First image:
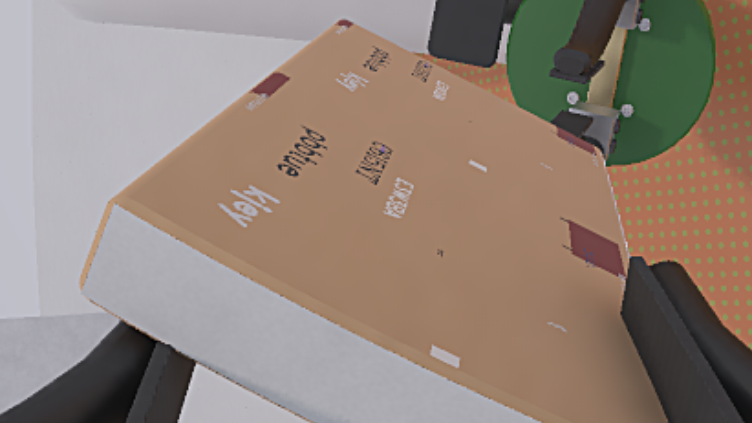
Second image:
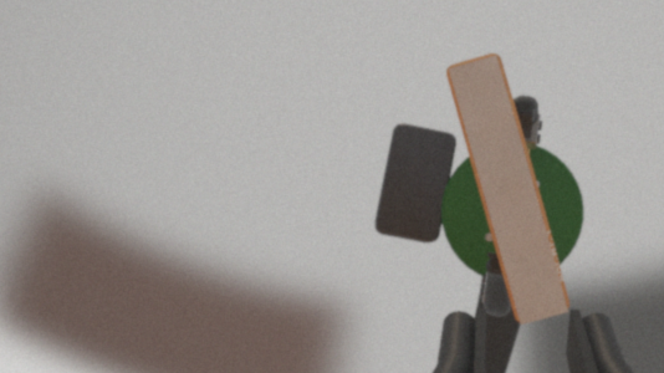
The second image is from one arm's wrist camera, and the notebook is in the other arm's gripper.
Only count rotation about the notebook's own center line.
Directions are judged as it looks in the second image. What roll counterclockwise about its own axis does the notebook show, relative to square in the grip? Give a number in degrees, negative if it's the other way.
23.9
